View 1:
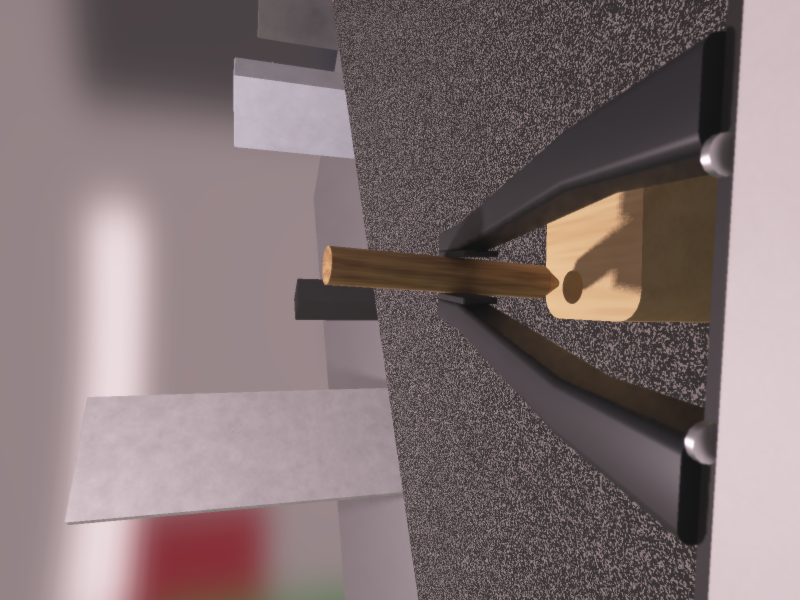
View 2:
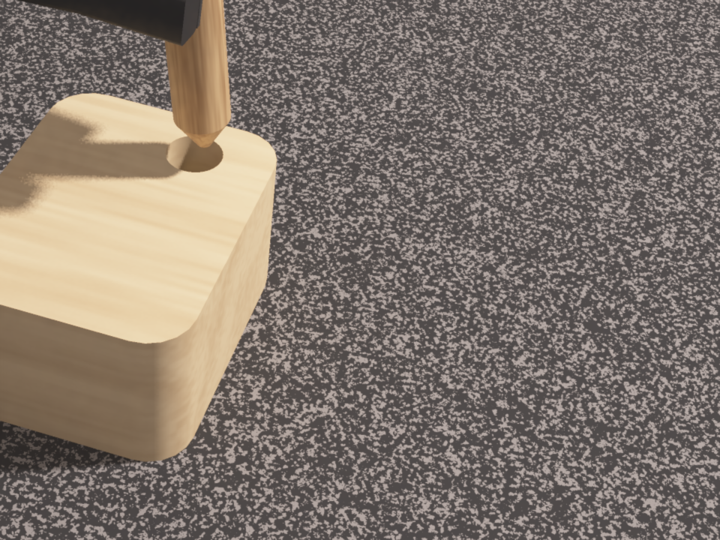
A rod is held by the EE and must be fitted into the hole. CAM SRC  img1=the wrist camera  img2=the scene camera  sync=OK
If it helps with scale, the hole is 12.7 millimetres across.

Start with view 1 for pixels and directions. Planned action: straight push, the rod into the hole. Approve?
Not yet. Tilt the rod's tail end 2 degrees toward the bottom of the picture and 5 degrees away from the viewer, pivoting on its tip. Shift the rod 0.12 cm toward the bottom of the picture and 0.28 cm toward the viewer. Then guide it straight in.
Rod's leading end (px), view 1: [556, 283]
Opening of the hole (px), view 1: [572, 287]
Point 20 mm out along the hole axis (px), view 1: [525, 285]
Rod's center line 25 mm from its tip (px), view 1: [500, 278]
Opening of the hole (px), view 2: [194, 153]
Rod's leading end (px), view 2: [204, 143]
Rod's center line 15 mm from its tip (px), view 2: [199, 87]
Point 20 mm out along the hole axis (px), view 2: [196, 80]
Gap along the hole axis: 0.49 cm
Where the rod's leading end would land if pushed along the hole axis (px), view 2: [204, 160]
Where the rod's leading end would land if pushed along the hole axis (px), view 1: [568, 283]
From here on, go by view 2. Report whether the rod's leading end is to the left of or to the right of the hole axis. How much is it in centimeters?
0.21 cm right
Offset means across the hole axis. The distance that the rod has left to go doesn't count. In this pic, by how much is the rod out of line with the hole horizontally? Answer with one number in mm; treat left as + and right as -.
-2.1 mm
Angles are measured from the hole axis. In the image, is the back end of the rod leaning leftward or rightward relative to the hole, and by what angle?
Leftward, 5°
